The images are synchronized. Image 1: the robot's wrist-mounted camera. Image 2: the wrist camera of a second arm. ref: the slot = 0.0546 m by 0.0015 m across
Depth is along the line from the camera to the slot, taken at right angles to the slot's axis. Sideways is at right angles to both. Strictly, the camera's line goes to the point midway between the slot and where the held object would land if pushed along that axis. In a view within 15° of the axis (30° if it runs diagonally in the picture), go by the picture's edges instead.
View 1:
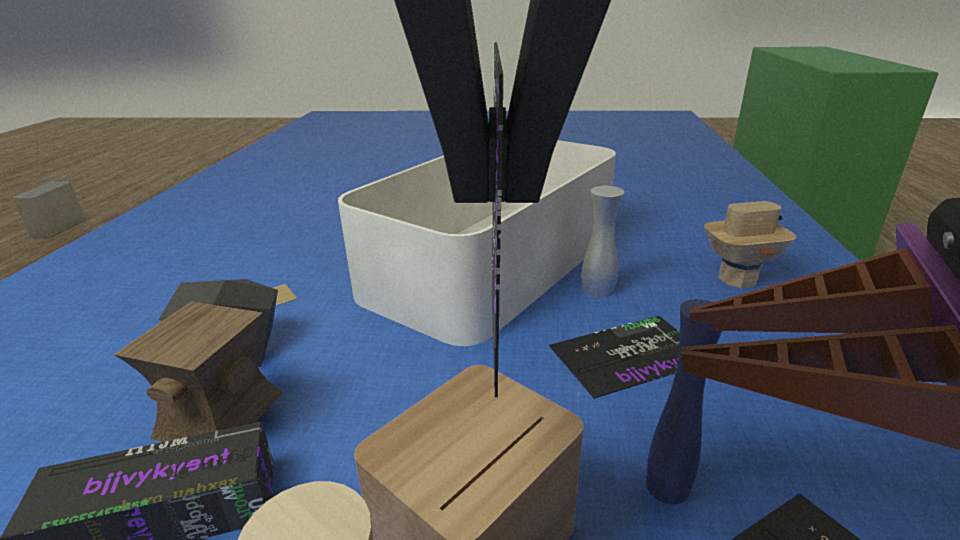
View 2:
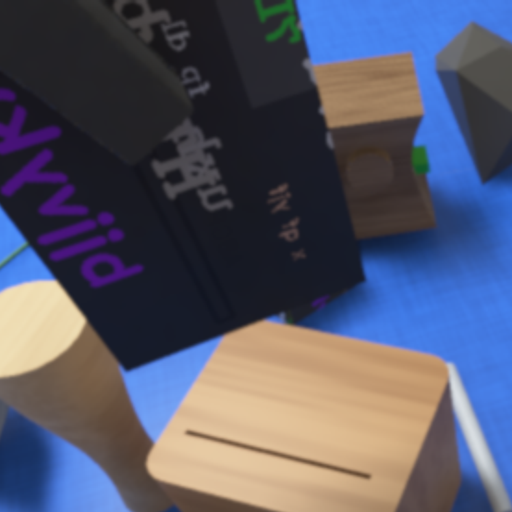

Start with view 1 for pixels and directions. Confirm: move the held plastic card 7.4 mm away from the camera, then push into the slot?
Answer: No. That move goes the wrong way. Roll the held plastic card 42.1° clockwise, as seen from its tail end. Shift the held plastic card 7.4 mm towards the camera. Then guide it straight in.
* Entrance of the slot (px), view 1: (496, 459)
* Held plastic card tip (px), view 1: (494, 339)
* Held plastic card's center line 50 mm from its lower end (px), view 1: (496, 194)
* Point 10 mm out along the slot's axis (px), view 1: (496, 438)
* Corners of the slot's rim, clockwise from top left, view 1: (441, 506), (540, 417), (543, 419), (444, 509)
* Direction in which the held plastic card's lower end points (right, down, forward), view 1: [0.00, 0.87, 0.49]
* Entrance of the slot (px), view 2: (275, 453)
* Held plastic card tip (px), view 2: (249, 324)
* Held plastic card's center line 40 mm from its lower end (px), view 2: (174, 166)
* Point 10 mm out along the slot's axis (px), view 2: (264, 432)
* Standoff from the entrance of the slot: 46.0 mm
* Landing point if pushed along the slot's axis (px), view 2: (301, 442)
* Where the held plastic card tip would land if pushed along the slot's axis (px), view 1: (495, 443)
